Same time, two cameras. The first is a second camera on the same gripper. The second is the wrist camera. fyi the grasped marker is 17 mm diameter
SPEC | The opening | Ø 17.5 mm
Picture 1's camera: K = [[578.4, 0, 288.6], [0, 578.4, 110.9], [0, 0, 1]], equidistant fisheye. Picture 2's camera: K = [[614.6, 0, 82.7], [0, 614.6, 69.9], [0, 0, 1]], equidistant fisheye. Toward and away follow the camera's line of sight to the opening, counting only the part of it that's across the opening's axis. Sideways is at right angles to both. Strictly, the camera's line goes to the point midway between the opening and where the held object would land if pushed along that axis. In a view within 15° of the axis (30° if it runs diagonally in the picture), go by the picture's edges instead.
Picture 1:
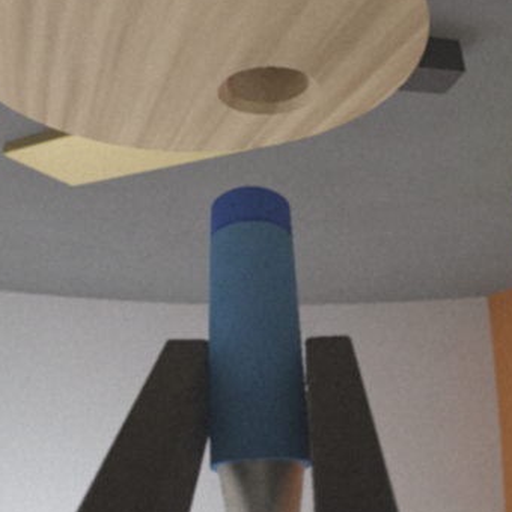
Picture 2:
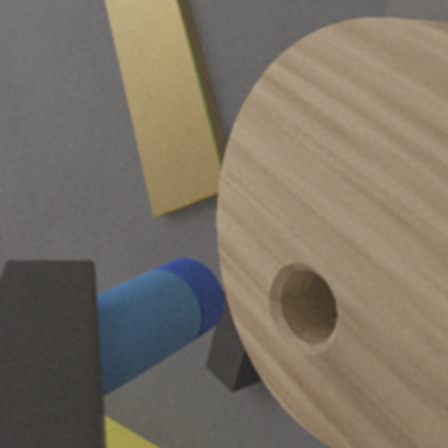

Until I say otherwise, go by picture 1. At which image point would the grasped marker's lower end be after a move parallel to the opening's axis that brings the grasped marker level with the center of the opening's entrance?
[248, 118]

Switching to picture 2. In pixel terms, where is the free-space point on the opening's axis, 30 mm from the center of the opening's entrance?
[191, 346]

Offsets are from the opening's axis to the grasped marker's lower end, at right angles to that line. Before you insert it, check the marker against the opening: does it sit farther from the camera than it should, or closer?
Farther

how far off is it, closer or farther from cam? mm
farther, 8.2 mm

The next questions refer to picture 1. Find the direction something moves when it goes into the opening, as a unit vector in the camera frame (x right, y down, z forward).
[-0.05, -0.90, 0.44]

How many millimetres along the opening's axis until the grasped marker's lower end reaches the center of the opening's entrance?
21.1 mm

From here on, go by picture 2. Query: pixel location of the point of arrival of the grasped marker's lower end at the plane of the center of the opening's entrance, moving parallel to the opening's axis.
[266, 274]

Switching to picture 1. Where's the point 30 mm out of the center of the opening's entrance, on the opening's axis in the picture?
[273, 233]

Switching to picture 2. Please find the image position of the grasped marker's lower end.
[192, 294]

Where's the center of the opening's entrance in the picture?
[302, 309]

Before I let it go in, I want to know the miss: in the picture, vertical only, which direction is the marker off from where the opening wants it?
Up

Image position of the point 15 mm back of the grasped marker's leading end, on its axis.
[149, 318]

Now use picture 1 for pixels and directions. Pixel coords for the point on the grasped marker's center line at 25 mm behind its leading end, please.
[253, 312]

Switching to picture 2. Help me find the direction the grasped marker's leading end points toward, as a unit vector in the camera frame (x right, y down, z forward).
[0.69, -0.05, 0.72]

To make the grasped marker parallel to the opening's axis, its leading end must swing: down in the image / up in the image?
down

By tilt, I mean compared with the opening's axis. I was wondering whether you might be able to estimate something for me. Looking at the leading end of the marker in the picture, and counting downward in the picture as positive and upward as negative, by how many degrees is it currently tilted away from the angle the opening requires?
-11°

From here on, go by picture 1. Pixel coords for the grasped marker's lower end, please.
[250, 207]

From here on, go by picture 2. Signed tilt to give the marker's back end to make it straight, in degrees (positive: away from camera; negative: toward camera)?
+17°

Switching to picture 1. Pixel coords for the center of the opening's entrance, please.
[268, 92]

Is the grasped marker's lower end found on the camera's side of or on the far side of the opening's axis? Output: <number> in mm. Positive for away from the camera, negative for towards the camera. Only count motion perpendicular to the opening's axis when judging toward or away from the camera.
+12.4

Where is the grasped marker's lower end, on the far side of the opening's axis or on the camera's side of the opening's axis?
far side

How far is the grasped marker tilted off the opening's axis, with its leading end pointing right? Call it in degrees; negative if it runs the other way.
-1
